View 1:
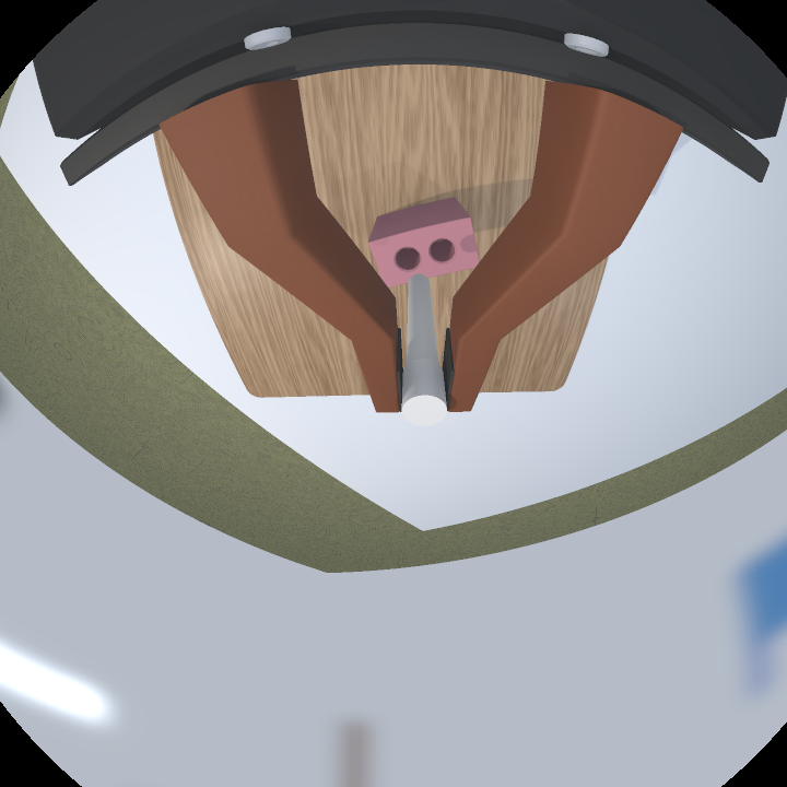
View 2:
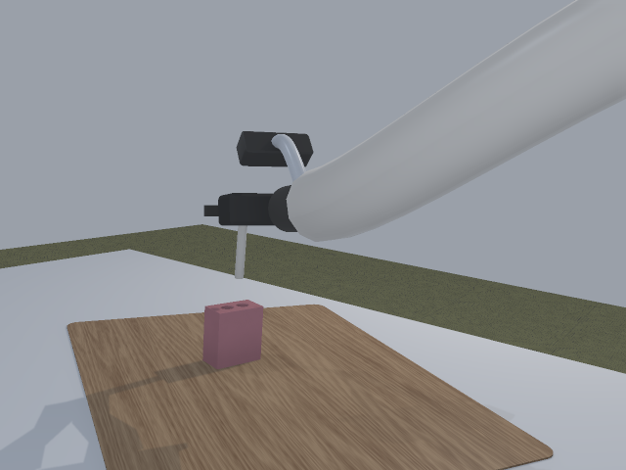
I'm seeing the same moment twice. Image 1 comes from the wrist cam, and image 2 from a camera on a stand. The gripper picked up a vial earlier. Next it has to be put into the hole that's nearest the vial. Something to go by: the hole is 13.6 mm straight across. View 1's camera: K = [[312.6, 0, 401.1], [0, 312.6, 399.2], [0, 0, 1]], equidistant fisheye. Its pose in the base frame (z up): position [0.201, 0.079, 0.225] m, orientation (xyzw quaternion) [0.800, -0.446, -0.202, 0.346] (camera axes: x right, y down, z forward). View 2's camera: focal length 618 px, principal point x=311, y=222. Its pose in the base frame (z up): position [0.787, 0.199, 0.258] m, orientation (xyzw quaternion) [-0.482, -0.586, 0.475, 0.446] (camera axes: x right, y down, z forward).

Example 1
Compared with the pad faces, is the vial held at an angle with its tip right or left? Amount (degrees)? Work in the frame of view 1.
0 degrees

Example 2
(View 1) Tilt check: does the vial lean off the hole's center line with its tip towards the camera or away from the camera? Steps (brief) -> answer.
If it were straight, the vial would be seen about 26° from end-on
It's seen about 24° from end-on
Its tail end leans 26 - 24 = 2° towards the camera, so its tip points away from the camera
Answer: away

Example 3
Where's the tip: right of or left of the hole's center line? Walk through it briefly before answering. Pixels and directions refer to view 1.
Tip at x=418, y=282, hole at x=408, y=259
Gap along the axis ≈ 30.3 mm
Pushed straight in, it lands at x=417, y=259
Its miss has a component of 9.1 px right
Scale that way ≈ 1.84 px/mm
Offset = 9.1 / 1.84 = 4.9 mm
Answer: right

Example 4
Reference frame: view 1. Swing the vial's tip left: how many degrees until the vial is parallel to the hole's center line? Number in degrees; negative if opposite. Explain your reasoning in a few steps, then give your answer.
Tip at x=418, y=282
50 mm back along its center line: x=421, y=342
If it were straight, that would be at x=423, y=347
The difference has a component of 1.2 px left
At about 2.99 px/mm, that's 1.2 / 2.99 = 0.4 mm
Its tail end leans asin(0.4 / 50) = 0° that way
Answer: 0

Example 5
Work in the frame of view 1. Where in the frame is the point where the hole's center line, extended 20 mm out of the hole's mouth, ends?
x=408, y=273

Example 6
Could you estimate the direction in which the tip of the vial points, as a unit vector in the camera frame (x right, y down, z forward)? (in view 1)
[0.03, -0.71, 0.71]

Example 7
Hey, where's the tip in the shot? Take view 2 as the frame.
x=239, y=278

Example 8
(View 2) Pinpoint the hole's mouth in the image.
x=241, y=304

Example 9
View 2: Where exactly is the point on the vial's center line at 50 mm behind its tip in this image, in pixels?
x=242, y=233

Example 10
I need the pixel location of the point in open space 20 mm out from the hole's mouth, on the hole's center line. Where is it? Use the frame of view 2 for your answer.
x=242, y=287

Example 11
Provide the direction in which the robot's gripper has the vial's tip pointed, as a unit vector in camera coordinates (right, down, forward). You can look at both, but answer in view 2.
[-0.09, 0.98, 0.18]

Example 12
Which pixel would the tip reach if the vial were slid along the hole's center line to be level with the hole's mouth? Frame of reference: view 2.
x=237, y=305

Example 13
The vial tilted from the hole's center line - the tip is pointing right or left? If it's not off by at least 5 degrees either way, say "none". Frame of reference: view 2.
none
